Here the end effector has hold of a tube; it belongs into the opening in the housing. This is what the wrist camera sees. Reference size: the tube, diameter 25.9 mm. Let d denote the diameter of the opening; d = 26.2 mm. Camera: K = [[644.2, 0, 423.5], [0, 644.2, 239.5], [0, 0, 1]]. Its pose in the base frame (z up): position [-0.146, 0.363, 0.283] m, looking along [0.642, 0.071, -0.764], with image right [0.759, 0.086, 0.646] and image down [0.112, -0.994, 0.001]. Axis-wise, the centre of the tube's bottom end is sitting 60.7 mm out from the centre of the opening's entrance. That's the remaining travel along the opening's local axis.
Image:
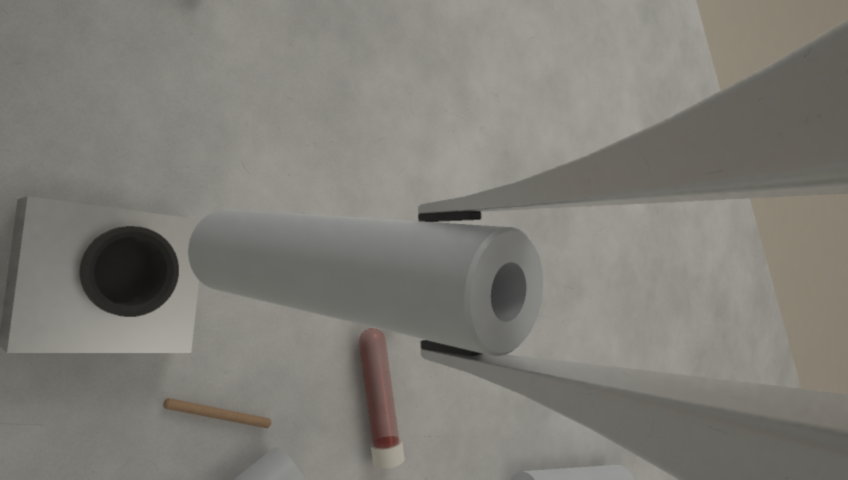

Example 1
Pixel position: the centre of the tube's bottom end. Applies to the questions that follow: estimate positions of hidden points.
(227, 250)

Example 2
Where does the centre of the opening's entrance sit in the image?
(133, 271)

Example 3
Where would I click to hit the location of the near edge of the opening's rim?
(95, 269)

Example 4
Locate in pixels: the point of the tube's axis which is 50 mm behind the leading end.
(325, 264)

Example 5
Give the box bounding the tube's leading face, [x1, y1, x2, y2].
[188, 209, 262, 290]

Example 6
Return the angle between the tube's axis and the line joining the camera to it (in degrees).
29.8°

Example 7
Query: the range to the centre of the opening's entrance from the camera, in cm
26.7 cm

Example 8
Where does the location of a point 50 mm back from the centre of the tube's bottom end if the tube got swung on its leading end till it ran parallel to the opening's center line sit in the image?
(307, 252)

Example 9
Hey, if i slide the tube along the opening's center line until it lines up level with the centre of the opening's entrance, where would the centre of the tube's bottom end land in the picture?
(162, 247)

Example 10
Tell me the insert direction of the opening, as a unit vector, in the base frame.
[0.00, 0.00, -1.00]

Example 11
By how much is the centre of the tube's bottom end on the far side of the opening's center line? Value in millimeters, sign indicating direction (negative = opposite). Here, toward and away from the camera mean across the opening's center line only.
9.8

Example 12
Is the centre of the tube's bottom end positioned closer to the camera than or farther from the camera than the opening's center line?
farther

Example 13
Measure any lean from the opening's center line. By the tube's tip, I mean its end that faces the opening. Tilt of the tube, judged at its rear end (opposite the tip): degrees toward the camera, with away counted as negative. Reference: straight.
-6.6°

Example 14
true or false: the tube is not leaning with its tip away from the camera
true

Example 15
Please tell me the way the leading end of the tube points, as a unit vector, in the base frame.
[-0.12, 0.05, -0.99]

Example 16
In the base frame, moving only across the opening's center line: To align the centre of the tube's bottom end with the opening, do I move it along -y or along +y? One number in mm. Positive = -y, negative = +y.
10.0

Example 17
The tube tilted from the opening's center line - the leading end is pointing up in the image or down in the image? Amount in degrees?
up, 3.0°

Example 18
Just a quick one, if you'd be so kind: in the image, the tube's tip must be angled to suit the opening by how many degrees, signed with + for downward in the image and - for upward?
+3.0°
